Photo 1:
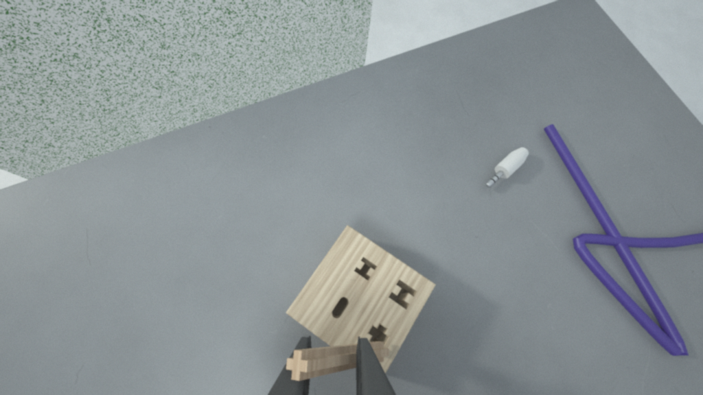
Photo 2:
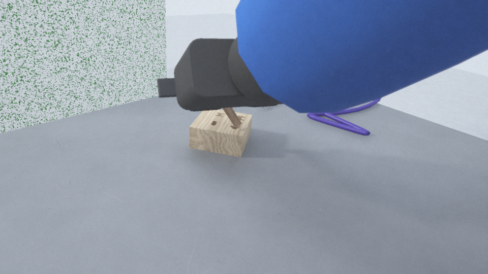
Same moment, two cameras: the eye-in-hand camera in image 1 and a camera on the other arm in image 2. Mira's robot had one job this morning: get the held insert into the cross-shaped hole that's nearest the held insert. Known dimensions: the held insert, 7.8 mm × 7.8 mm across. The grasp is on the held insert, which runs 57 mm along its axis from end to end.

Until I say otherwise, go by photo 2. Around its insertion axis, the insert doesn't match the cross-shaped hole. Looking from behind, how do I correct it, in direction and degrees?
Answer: Clockwise by 33.0°
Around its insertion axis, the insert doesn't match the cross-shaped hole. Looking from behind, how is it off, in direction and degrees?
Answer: Counter-clockwise by 33.0°
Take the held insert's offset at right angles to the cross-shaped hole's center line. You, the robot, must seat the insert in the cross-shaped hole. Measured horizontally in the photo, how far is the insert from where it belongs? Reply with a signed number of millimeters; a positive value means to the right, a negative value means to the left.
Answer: +2.7 mm
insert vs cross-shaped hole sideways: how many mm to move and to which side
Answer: 2.7 mm, left
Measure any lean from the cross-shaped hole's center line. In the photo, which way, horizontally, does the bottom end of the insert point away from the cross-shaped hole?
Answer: Right
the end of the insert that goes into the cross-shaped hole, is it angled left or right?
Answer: right
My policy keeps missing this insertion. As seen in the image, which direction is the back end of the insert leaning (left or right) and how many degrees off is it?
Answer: Left, 32.0 degrees
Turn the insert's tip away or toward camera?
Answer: toward
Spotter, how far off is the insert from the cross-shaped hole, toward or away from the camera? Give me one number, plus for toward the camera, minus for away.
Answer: +5.4 mm
